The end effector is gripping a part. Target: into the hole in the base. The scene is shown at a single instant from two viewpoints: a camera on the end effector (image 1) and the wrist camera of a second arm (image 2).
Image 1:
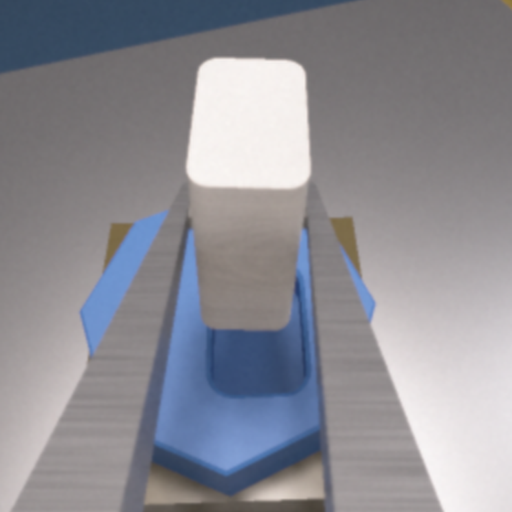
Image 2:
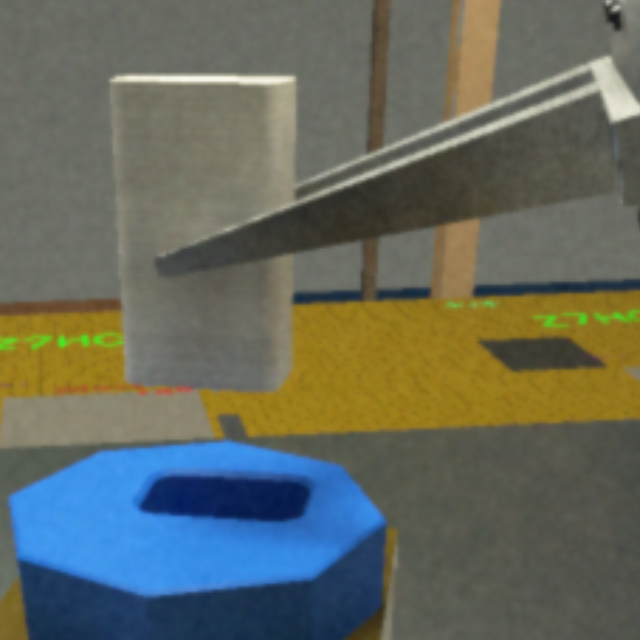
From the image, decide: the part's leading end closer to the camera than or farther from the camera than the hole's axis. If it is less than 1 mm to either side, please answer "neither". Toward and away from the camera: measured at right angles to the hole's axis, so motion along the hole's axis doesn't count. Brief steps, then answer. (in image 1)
Image 1: leading end at (246, 267), hole at (257, 324)
Image 2: leading end at (210, 375), hole at (225, 493)
Let g be the gap along the axis, d the offset away from image 1's camera, and s the offset to the right in image 1
s ≈ -3.0 mm
In image 1 it looks 17.6 mm out along the axis: 0.42 g + 0.91 d + 0.01 s = 17.6
In image 2 it looks 31.7 mm out along the axis: 0.93 g + 0.07 d + 0.37 s = 31.7
Solving: g = 35.0 mm, d = 3.2 mm
=> Farther

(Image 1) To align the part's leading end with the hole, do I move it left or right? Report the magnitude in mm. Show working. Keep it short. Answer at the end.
Leading end at (246, 267), hole at (257, 324)
Gap along the axis ≈ 35.2 mm
Pushed straight in, it lands at (249, 316)
Its miss has a component of 8.1 px left
Scale that way ≈ 2.74 px/mm
Offset = 8.1 / 2.74 = 3.0 mm
=> 3.0 mm right

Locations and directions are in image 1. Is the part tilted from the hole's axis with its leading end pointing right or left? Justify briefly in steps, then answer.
Leading end at (246, 267)
50 mm back along its center line: (249, 171)
If it were straight, that would be at (242, 170)
The difference has a component of 6.5 px right
At about 3.76 px/mm, that's 6.5 / 3.76 = 1.7 mm
Its rear end leans asin(1.7 / 50) = 2° that way, so its leading end points left
=> Left
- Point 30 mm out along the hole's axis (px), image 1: (256, 283)
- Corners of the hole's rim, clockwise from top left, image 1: (213, 266), (298, 264), (308, 390), (209, 394)
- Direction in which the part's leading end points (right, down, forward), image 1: [-0.03, 0.70, 0.72]
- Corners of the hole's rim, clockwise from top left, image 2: (159, 468), (313, 477), (298, 520), (132, 510)
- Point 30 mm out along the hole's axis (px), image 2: (223, 391)
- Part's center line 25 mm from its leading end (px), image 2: (208, 279)
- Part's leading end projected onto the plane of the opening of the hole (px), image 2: (213, 496)

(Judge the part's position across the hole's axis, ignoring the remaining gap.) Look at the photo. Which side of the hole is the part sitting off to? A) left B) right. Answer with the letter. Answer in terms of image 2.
A

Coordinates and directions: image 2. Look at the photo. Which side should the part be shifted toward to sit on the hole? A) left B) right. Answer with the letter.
B
